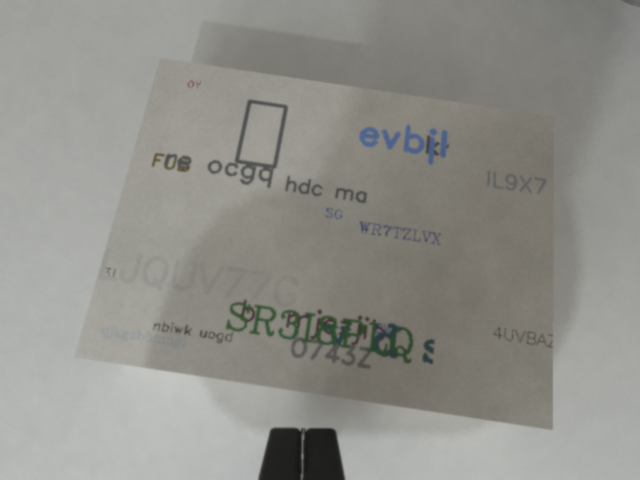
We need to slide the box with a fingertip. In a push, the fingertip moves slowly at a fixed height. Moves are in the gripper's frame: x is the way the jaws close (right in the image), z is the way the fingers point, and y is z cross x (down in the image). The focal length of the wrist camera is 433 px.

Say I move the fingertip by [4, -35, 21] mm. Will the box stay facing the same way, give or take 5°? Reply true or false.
true
